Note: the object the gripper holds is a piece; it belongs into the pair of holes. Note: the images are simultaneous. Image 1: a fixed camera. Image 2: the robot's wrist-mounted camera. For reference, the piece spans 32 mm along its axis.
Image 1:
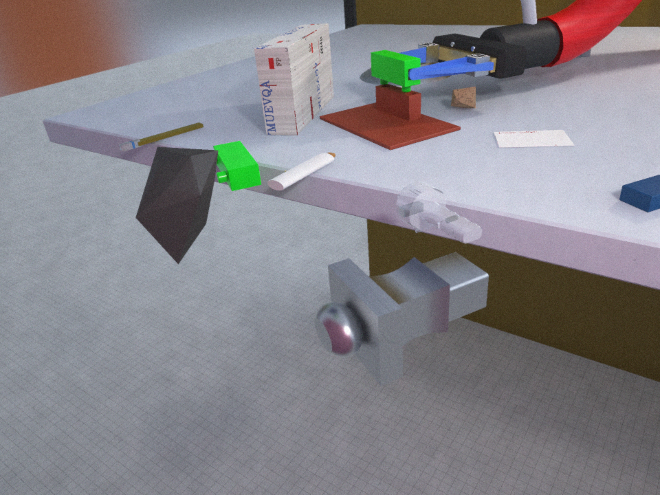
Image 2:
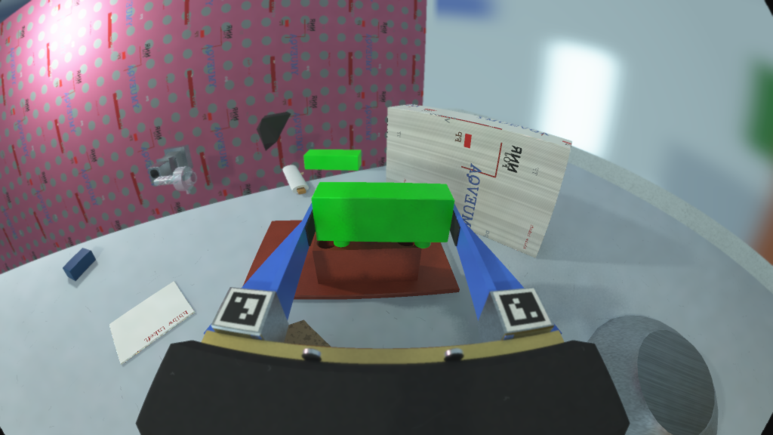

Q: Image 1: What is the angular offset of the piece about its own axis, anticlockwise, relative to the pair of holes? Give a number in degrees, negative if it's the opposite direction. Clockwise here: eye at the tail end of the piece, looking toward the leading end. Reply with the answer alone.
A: -5
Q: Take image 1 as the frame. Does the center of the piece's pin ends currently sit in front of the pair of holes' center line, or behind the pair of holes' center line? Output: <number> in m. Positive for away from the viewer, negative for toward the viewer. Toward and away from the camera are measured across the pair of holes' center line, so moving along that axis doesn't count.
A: 0.0082
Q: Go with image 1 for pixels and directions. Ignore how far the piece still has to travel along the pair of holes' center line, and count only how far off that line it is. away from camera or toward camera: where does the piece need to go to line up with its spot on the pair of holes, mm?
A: toward camera, 8.2 mm
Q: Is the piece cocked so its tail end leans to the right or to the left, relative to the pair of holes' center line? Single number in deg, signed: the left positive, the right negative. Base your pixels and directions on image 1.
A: 0
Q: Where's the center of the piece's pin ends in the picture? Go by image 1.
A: (395,87)
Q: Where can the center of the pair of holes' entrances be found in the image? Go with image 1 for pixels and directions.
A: (397,89)
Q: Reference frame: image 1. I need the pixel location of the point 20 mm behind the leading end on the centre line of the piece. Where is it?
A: (394,67)
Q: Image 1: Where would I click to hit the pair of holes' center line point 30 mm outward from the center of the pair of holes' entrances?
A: (396,58)
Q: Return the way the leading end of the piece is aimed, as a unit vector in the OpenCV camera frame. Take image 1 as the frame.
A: [0.08, 0.86, 0.50]
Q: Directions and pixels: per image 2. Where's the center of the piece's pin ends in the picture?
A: (382,243)
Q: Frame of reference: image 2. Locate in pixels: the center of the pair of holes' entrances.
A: (366,241)
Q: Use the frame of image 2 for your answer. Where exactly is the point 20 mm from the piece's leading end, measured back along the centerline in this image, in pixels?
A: (382,211)
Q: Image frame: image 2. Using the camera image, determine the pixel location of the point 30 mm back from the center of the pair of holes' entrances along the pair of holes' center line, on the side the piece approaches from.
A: (365,190)
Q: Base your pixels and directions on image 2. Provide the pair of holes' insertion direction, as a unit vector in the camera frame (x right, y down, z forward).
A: [-0.02, 0.86, 0.51]
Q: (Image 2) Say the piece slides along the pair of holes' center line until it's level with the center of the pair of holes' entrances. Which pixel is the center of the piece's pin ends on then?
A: (382,244)
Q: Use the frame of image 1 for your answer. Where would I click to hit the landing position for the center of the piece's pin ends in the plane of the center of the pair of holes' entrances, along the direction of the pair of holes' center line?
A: (395,87)
